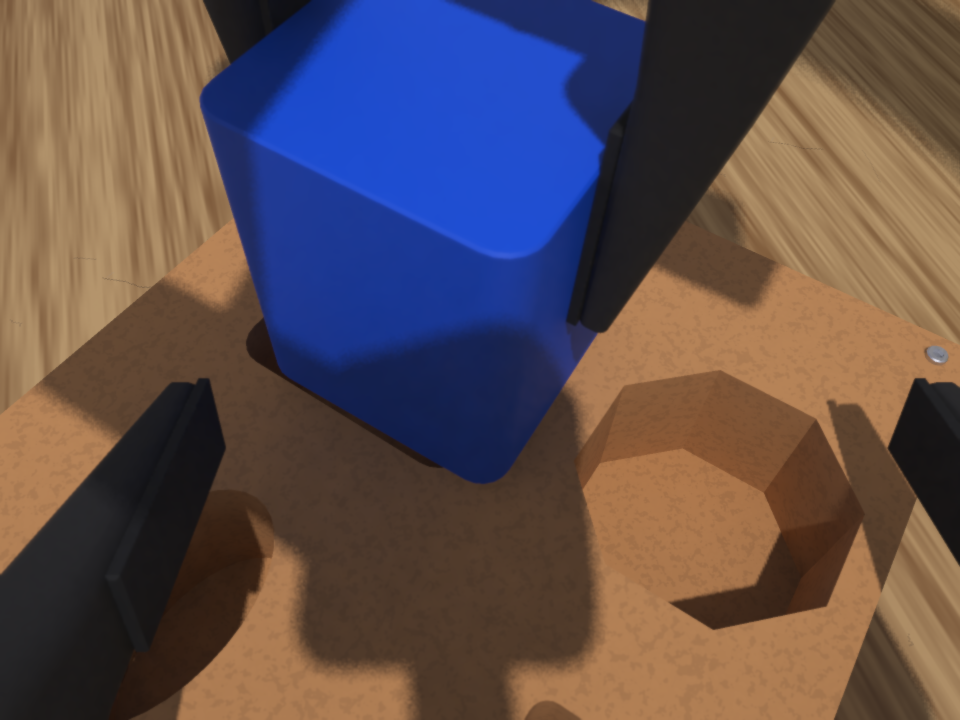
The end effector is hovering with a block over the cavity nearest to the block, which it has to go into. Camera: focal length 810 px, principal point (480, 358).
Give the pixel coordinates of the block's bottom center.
(448, 333)
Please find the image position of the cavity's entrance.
(416, 320)
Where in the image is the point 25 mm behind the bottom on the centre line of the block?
(449, 244)
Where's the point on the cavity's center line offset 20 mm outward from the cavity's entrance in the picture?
(411, 248)
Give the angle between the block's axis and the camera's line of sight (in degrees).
35
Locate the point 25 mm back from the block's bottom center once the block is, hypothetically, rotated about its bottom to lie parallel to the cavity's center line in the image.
(446, 240)
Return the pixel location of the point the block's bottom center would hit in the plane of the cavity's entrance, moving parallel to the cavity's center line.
(448, 337)
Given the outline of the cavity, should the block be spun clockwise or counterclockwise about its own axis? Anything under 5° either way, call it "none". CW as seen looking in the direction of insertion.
none
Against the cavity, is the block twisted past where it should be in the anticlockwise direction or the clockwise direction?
anticlockwise
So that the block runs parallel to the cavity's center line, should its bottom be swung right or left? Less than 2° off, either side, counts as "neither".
neither
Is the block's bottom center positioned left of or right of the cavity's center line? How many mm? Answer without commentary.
5.9 mm right
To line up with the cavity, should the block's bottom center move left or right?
left
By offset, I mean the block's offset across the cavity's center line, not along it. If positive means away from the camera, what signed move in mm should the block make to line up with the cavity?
+4.3 mm
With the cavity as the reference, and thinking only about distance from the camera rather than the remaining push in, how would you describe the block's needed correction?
Further from the camera
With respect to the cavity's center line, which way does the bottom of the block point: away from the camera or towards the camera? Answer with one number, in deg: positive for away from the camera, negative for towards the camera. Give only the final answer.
+2
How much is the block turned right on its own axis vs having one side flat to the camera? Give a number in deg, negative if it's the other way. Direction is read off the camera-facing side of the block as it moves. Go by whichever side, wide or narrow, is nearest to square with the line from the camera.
-31
